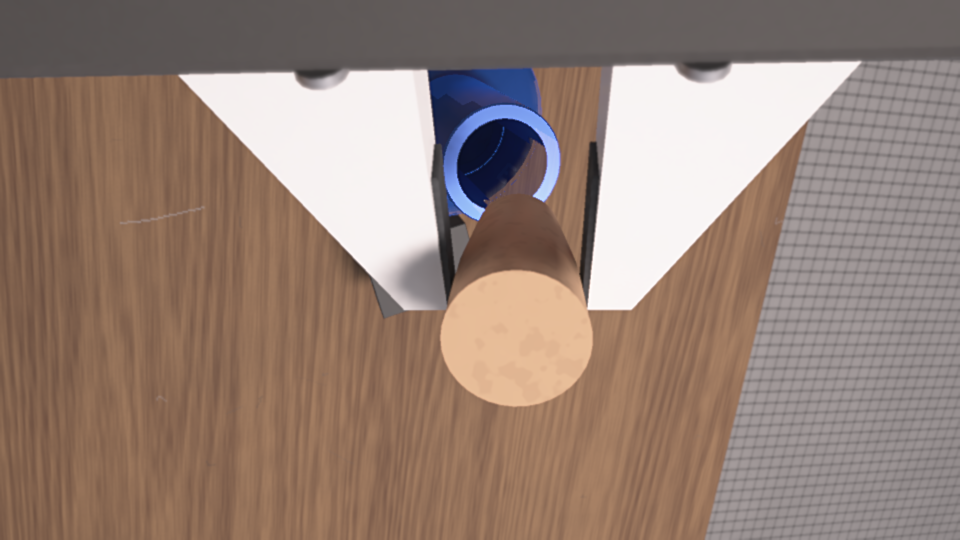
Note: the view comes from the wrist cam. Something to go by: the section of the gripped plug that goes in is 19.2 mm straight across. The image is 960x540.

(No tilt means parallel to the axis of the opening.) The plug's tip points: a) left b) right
b
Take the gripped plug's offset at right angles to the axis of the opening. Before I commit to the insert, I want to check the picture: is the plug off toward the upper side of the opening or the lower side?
It's off toward the lower side in the picture.
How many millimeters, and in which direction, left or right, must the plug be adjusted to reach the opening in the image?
5.1 mm, right
